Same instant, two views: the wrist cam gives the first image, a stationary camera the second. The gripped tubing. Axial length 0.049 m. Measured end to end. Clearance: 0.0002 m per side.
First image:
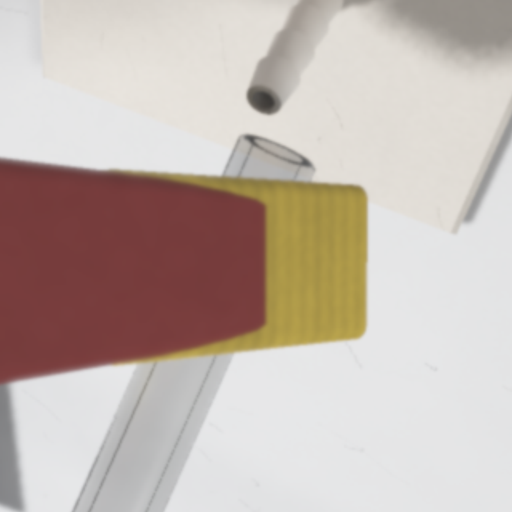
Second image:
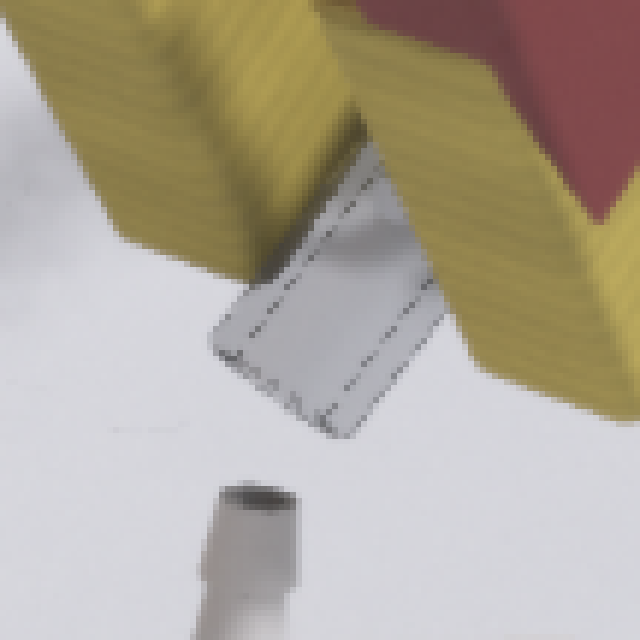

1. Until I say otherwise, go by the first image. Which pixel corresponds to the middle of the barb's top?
(263, 100)
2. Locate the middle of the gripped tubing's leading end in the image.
(278, 150)
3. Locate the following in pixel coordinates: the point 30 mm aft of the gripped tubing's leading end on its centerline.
(145, 449)
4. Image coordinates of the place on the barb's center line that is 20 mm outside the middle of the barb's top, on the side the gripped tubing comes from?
(176, 255)
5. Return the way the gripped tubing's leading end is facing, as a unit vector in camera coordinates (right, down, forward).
[0.41, -0.91, 0.00]
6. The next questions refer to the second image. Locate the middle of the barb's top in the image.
(258, 497)
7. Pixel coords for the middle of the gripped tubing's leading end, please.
(276, 392)
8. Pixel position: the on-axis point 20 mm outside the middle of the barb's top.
(316, 59)
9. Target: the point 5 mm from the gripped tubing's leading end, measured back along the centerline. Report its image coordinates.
(346, 301)
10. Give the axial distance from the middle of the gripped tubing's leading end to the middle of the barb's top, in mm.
4 mm
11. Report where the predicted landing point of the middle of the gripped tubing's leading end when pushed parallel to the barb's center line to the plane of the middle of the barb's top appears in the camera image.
(265, 472)
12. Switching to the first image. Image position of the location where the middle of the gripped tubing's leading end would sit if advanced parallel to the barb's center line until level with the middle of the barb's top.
(292, 123)
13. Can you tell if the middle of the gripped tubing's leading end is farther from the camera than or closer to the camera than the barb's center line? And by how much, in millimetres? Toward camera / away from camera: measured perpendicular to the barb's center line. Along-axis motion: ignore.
farther, 1 mm
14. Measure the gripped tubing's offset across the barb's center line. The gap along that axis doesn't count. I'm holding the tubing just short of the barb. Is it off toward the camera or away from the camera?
It's off away from the camera.
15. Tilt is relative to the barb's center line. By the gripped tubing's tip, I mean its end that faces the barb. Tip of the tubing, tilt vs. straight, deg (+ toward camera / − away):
32°
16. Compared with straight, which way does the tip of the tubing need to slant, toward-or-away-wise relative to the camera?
Away from the camera
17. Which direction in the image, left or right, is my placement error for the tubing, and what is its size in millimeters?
Right, 3 mm
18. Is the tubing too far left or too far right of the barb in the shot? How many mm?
Right, 3 mm
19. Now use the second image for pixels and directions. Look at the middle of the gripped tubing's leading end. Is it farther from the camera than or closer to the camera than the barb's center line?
farther
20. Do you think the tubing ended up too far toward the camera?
No
